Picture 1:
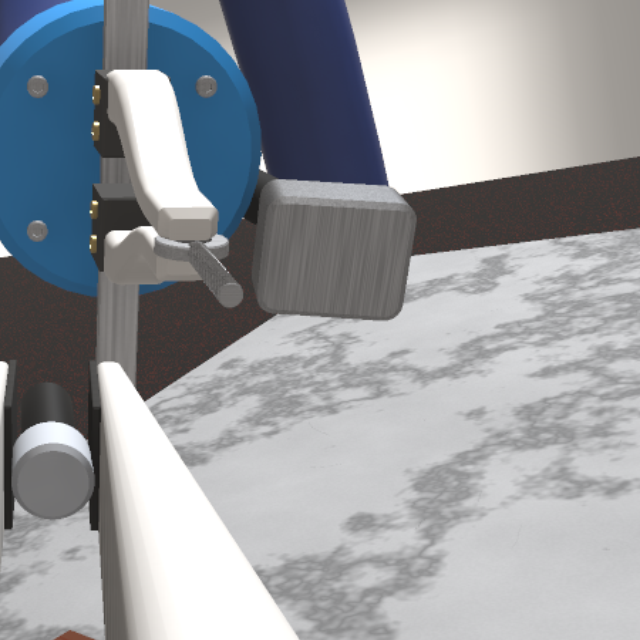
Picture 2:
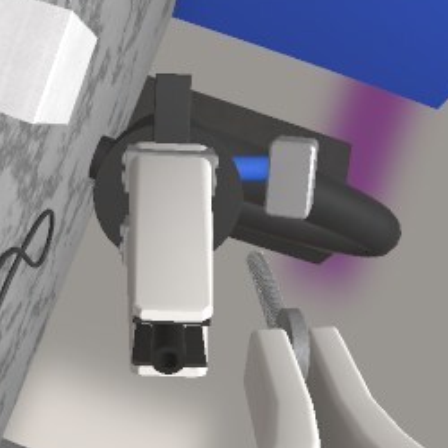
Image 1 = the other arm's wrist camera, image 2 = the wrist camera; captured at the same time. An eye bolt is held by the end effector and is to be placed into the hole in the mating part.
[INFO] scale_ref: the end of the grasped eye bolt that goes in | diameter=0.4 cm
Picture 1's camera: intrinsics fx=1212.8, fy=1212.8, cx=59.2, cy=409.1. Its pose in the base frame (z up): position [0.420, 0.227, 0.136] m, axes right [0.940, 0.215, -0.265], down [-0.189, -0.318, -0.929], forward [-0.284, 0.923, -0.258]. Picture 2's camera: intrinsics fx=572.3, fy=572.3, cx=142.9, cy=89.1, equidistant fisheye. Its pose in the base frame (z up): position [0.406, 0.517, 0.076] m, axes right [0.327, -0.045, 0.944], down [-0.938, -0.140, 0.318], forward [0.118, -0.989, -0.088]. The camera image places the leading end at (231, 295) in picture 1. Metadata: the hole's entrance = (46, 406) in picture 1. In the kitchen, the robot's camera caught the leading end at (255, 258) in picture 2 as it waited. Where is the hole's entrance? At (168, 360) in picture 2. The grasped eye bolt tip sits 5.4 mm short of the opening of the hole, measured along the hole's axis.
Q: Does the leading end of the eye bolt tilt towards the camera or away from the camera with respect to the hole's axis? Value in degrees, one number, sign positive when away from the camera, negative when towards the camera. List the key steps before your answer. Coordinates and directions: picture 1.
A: Leading end at (231, 295)
30 mm back along its center line: (192, 247)
If it were straight, that would be at (201, 251)
The difference has a component of 6.8 px towards the camera
At about 5.6 px/mm, that's 6.8 / 5.6 = 1.2 mm
Its back end leans asin(1.2 / 30) = 2° that way, so its leading end points away from the camera
Final answer: 2
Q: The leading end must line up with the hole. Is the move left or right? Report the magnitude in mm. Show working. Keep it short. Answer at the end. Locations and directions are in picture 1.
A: Leading end at (231, 295), hole at (46, 406)
Gap along the axis ≈ 5.4 mm
Pushed straight in, it lands at (237, 305)
Its miss has a component of 213.7 px right
Scale that way ≈ 6.78 px/mm
Offset = 213.7 / 6.78 = 31.5 mm
Final answer: left, 31.5 mm
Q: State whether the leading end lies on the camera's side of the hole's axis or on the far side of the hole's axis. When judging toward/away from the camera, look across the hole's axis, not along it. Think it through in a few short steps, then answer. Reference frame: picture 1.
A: Picture 1: leading end at (231, 295), hole at (46, 406)
Picture 2: leading end at (255, 258), hole at (168, 360)
Let g be the gap along the axis, d the offset away from picture 1's camera, and s the offset to the right in picture 1
s ≈ 31.5 mm
In picture 1 it looks 14.1 mm out along the axis: 0.34 g - 0.91 d + 0.24 s = 14.1
In picture 2 it looks -19.4 mm out along the axis: 0.56 g - 0.32 d - 0.76 s = -19.4
Solving: g = 5.1 mm, d = -5.3 mm
Final answer: camera's side
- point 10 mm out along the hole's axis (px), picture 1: (44, 384)
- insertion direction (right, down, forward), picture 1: [0.04, 0.35, -0.94]
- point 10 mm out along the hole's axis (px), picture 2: (168, 386)
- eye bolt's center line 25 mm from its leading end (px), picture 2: (281, 328)
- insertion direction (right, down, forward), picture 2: [0.04, -0.12, 0.99]
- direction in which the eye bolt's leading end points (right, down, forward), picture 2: [0.02, -0.17, 0.99]
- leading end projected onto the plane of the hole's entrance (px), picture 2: (251, 248)
